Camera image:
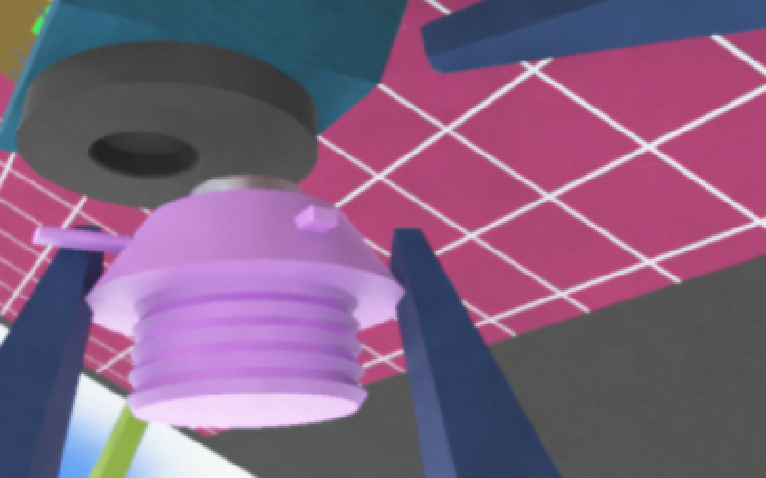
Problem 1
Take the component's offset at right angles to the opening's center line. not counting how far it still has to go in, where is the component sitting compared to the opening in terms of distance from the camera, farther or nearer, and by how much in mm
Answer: nearer, 21.6 mm

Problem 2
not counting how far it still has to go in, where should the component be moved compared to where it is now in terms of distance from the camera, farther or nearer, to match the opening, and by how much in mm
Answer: farther, 21.6 mm

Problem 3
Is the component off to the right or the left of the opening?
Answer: It's off to the right.

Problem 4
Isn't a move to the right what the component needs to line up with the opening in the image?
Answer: No

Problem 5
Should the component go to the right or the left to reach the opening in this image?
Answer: The left
